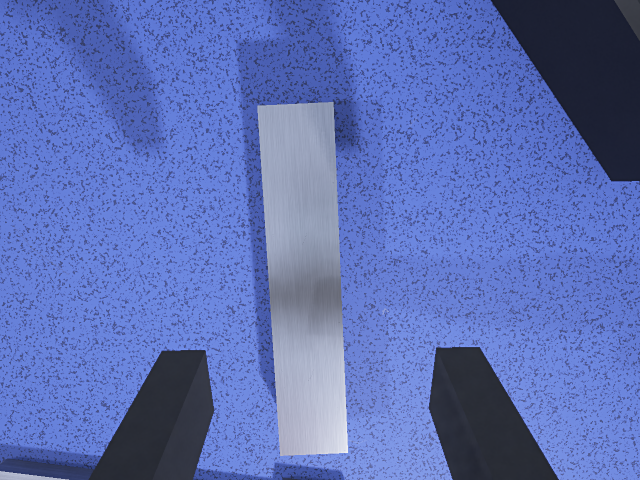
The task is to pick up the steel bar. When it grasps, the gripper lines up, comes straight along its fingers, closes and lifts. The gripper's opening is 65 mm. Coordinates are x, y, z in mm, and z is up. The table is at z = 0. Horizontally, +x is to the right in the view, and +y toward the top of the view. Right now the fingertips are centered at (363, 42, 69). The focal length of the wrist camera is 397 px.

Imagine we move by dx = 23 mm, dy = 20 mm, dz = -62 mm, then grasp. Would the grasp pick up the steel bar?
No.

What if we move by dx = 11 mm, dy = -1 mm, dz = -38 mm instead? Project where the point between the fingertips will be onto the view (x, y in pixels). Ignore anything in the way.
(349, 333)

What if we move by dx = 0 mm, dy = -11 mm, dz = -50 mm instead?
(320, 345)

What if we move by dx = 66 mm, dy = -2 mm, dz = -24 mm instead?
(507, 351)
